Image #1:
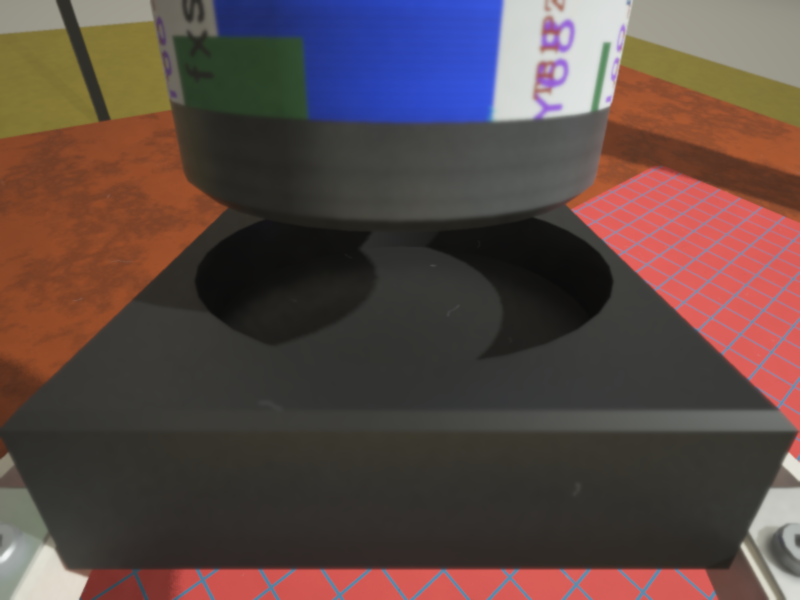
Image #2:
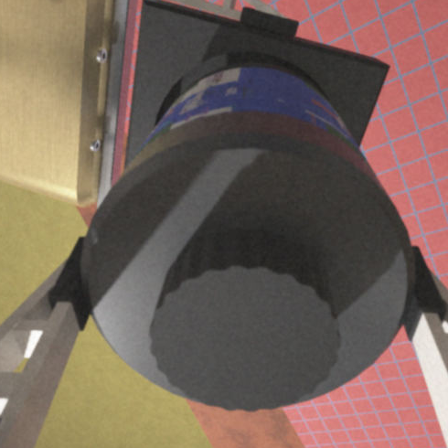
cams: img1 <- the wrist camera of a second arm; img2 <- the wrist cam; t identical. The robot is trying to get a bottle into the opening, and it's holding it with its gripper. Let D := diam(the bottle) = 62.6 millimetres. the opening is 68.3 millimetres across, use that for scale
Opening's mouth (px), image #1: [403, 252]
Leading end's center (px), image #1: [391, 170]
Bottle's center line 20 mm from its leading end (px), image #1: [392, 30]
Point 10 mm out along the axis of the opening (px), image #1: [403, 195]
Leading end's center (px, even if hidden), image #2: [251, 161]
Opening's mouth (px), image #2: [245, 153]
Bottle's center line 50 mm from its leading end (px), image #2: [248, 230]
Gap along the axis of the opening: 14 mm
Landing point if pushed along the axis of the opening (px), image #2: [251, 149]
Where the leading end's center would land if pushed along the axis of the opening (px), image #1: [391, 249]
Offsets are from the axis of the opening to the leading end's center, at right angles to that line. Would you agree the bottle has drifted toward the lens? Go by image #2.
Yes
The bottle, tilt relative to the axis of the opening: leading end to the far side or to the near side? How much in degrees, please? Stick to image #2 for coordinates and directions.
Near side, 0.6°
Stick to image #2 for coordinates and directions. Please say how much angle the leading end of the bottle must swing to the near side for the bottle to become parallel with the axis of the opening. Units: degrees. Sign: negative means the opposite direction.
-0.6
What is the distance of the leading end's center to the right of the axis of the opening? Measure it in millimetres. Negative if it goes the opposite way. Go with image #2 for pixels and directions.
2
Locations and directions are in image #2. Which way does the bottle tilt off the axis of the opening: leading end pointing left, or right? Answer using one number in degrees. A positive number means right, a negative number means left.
0.5
